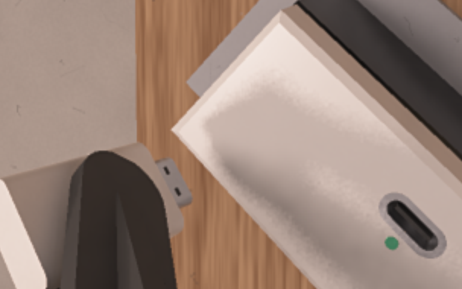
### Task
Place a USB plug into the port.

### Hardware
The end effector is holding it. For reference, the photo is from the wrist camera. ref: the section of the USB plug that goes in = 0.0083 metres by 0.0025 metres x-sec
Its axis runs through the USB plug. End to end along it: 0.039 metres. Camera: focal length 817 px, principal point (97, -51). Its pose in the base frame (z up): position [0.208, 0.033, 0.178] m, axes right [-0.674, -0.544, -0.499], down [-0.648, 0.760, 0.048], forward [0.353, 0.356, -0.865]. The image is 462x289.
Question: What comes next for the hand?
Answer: Swing the USB plug's back end 8° right and 4° down in the image, pivoting on its tip. Roll it 11° counterclockwise, as seen from its back end. Shift the USB plug 34.4 mm right and 4.2 mm down in the image. Then push it straight in.
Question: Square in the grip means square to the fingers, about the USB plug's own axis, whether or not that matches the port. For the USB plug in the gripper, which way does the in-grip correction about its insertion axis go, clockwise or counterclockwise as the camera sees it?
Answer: counterclockwise
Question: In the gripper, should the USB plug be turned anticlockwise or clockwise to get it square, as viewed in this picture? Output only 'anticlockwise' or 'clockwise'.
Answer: anticlockwise
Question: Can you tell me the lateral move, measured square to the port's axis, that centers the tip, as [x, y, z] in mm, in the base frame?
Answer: [-29.4, -18.3, 0.0]
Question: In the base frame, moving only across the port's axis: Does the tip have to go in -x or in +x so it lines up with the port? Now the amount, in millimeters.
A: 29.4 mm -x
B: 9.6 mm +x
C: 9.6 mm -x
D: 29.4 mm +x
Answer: A
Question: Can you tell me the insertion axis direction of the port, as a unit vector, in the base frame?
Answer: [0.00, 0.00, -1.00]
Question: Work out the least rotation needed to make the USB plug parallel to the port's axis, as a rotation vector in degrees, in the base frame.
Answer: [2, -9, 0]
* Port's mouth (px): (412, 225)
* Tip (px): (178, 180)
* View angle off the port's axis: 22°
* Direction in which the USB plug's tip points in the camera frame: [0.62, 0.03, 0.79]
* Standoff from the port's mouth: 10.7 mm
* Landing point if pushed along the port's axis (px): (203, 162)
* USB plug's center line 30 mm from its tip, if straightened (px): (83, 247)
